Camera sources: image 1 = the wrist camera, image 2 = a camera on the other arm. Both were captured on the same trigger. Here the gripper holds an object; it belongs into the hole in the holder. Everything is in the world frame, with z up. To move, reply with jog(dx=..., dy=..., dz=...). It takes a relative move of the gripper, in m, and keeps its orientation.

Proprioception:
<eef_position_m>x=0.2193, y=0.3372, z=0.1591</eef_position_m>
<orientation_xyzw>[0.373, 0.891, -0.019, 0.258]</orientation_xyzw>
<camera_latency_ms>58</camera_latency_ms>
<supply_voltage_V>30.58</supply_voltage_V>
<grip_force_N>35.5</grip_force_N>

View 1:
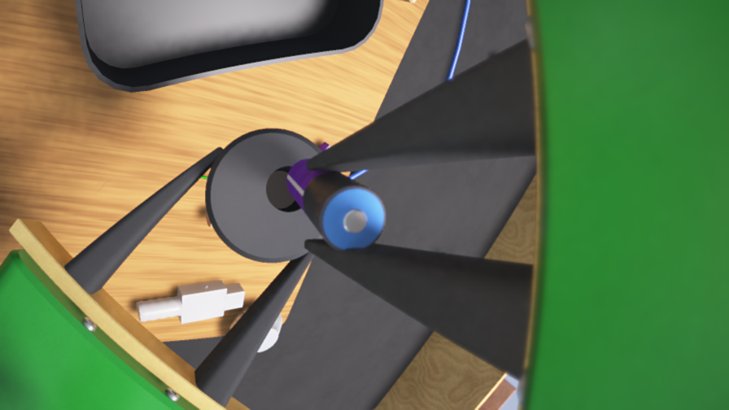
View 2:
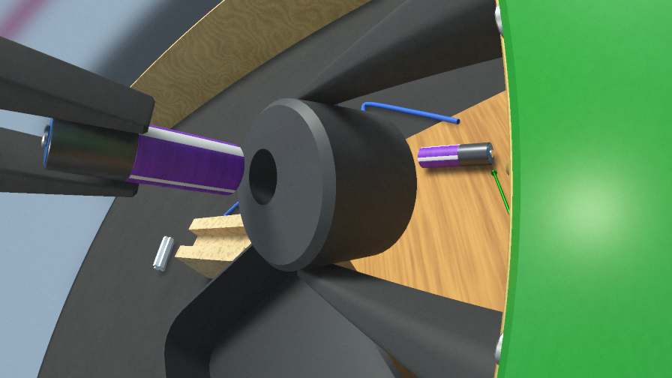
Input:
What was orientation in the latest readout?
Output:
[0.373, 0.891, -0.019, 0.258]

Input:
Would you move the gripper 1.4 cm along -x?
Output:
jog(dx=-0.0140, dy=0.0000, dz=0.0000)
